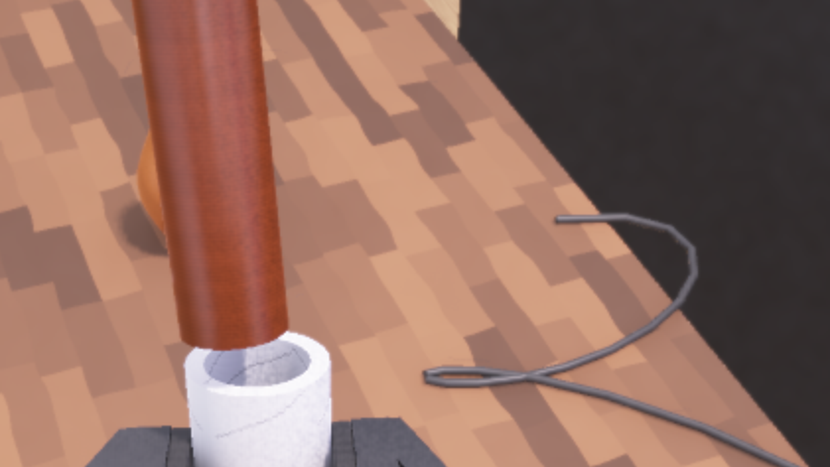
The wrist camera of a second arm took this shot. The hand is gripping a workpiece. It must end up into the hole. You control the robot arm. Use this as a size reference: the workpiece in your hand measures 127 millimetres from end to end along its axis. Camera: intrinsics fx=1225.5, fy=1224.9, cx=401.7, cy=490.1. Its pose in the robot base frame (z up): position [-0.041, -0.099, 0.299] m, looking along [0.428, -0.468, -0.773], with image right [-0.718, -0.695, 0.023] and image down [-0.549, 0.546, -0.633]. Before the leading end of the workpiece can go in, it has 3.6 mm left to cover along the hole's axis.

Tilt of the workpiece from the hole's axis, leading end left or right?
right
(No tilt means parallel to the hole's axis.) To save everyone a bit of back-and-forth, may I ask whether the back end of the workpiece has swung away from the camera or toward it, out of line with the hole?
Away
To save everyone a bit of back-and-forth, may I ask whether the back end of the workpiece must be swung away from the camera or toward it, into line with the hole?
Toward
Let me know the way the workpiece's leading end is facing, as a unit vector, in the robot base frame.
[-0.31, 0.22, -0.92]
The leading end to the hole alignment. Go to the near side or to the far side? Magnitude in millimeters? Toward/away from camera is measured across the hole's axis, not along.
far side, 1.7 mm
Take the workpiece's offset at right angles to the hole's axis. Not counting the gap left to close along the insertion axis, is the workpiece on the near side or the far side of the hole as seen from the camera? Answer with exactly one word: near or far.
near
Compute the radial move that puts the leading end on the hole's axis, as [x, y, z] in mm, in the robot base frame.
[0.3, -2.2, -0.5]
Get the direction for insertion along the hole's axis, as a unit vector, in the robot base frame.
[-0.22, 0.21, -0.95]
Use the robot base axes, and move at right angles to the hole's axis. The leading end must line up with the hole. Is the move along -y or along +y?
-y
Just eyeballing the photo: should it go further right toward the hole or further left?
It should go further right.
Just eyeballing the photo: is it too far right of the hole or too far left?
It's too far left.
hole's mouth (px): (257, 361)
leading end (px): (234, 329)
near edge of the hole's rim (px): (259, 387)
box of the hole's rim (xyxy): [203, 337, 311, 387]
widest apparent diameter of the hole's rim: 108 px
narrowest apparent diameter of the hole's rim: 49 px
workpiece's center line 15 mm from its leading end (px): (210, 126)
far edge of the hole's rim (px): (255, 338)
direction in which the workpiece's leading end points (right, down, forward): [0.05, 0.88, 0.48]
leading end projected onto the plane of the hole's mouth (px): (237, 372)
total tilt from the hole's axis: 6 degrees
